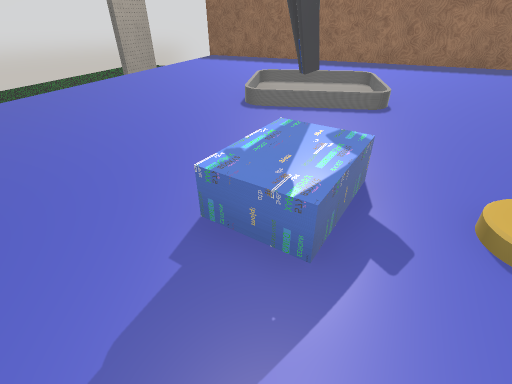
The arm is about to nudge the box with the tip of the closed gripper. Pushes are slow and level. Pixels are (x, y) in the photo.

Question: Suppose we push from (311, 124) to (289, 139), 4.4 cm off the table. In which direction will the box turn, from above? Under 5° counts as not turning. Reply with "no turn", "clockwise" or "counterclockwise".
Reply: counterclockwise
